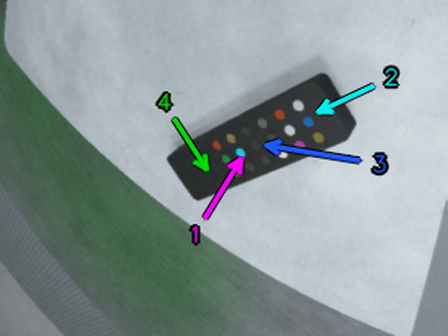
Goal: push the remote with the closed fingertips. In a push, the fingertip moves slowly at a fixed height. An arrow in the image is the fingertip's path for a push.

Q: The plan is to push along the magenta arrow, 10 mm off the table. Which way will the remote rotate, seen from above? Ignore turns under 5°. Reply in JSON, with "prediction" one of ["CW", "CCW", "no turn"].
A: {"prediction": "CW"}
